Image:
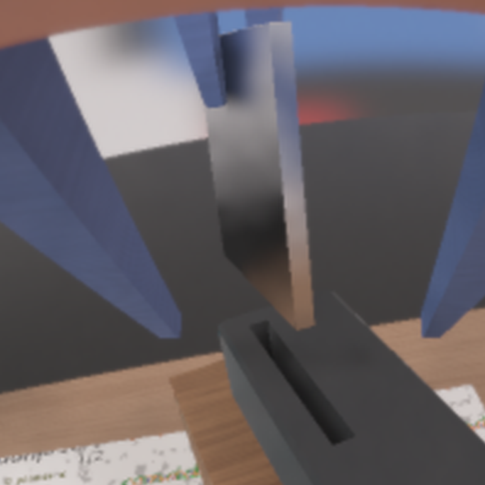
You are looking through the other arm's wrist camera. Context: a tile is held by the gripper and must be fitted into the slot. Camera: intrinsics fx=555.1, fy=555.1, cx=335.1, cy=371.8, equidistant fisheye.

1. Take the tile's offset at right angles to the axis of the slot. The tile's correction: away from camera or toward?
Toward the camera.
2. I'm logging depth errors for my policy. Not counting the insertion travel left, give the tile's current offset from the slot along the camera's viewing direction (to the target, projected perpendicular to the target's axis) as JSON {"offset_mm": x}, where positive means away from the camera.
{"offset_mm": 14}
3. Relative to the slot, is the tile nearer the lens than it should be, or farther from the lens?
Farther
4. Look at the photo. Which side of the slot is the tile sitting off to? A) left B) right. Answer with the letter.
A
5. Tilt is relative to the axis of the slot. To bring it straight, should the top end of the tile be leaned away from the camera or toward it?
Lean it 4.7 degrees toward the camera.
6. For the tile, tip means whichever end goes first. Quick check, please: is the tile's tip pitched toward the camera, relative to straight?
Yes
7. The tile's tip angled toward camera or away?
toward
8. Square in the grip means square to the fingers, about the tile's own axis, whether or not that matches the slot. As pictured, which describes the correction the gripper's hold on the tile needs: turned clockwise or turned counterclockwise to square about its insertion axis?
It needs to be turned clockwise.
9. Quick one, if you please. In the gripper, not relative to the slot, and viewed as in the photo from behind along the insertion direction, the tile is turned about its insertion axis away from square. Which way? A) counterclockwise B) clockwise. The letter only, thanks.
A
